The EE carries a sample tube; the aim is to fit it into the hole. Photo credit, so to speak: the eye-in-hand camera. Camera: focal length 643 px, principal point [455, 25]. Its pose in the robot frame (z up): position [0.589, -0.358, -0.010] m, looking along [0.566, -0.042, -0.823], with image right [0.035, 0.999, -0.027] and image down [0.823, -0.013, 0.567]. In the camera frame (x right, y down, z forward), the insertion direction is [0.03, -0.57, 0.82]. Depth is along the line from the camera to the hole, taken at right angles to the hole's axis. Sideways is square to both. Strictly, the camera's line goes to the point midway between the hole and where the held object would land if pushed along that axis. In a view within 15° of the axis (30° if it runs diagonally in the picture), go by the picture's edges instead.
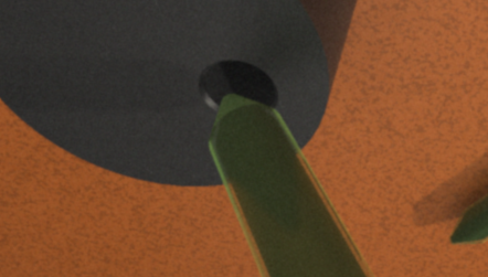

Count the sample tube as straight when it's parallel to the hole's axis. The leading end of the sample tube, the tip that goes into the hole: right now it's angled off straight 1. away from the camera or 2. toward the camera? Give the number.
1
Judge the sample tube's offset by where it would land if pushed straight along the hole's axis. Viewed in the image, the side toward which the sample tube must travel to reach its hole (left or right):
Right
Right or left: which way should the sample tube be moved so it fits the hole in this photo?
right
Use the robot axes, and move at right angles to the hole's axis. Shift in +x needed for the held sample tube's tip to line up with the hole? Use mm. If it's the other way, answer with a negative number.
2
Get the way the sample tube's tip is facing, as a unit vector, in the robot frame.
[0.04, -0.54, -0.84]
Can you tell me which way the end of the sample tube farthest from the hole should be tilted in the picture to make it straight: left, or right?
Left
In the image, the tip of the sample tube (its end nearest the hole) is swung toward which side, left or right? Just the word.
left
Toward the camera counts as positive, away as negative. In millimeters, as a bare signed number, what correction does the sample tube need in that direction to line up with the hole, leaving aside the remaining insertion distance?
-1
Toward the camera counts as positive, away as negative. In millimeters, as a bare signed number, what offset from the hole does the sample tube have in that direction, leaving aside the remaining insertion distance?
1
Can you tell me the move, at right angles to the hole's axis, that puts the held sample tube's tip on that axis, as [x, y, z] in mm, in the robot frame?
[1.7, -0.1, 0.0]
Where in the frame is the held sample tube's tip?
[230, 101]
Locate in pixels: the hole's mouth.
[238, 91]
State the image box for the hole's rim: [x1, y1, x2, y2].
[202, 63, 274, 117]
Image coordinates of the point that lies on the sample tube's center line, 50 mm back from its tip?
[301, 245]
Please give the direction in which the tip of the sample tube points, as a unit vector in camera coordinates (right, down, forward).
[-0.52, -0.44, 0.74]
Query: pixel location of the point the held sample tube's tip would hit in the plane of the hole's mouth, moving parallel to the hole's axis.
[237, 85]
